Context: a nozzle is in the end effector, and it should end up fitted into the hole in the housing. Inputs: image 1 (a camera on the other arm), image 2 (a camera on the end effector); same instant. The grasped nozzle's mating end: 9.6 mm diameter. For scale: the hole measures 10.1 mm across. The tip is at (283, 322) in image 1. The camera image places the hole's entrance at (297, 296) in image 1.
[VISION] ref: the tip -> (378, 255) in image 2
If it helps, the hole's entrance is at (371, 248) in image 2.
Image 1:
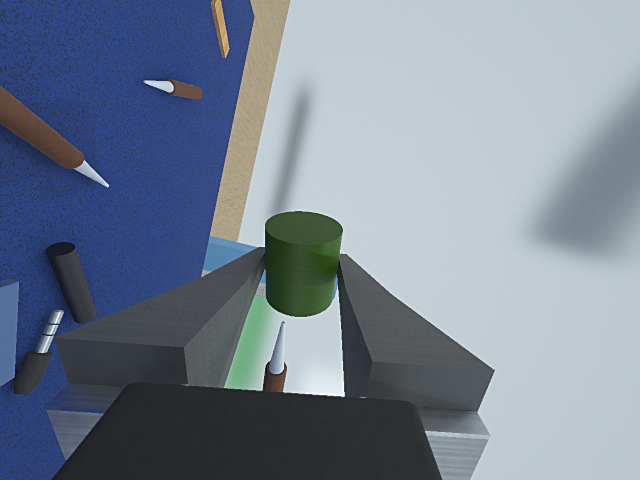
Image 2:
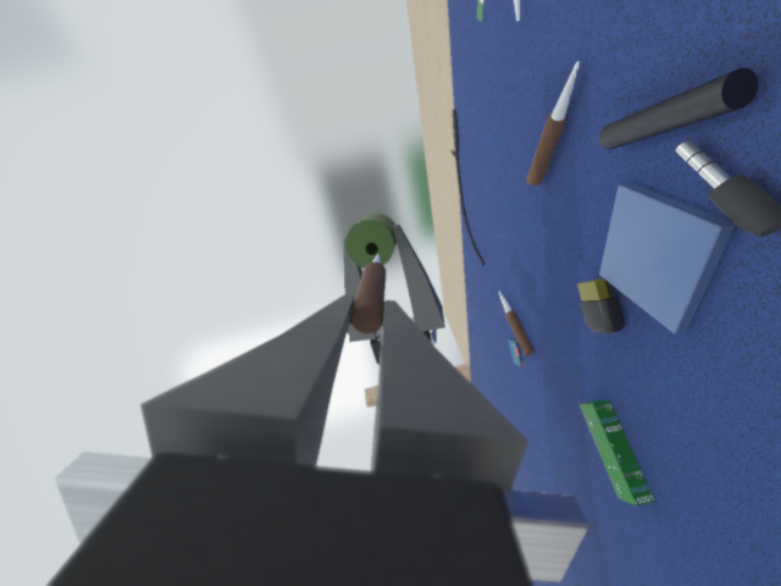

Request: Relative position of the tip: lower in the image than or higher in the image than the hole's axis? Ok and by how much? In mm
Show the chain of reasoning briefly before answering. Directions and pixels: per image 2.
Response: Tip at (378, 255), hole at (371, 248)
Gap along the axis ≈ 18.1 mm
Pushed straight in, it lands at (381, 249)
Its miss has a component of 0.7 px down in the image
Scale that way ≈ 1.28 px/mm
Offset = 0.7 / 1.28 = 0.5 mm
Answer: 0.5 mm lower

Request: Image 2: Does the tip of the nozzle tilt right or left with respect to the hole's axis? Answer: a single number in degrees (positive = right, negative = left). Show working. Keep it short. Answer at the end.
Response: Tip at (378, 255)
50 mm back along its center line: (373, 278)
If it were straight, that would be at (365, 277)
The difference has a component of 8.0 px right
At about 1.72 px/mm, that's 8.0 / 1.72 = 4.7 mm
Its tail end leans asin(4.7 / 50) = 5° that way, so its tip points left
Answer: -5
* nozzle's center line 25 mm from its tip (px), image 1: (278, 352)
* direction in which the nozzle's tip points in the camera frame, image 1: [0.18, -0.89, -0.43]
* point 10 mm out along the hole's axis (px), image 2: (369, 252)
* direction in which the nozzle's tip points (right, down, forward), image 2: [0.01, -0.37, 0.93]
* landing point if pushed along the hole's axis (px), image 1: (284, 297)

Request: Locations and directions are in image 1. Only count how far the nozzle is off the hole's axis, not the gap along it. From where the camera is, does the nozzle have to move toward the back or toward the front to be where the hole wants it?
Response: back
